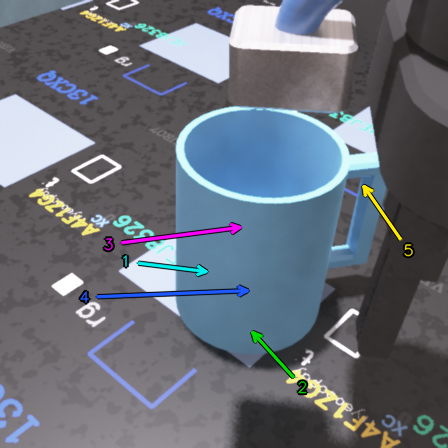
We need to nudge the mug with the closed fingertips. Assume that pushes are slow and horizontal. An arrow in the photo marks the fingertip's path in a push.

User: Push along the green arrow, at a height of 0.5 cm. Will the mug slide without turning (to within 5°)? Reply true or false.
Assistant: false
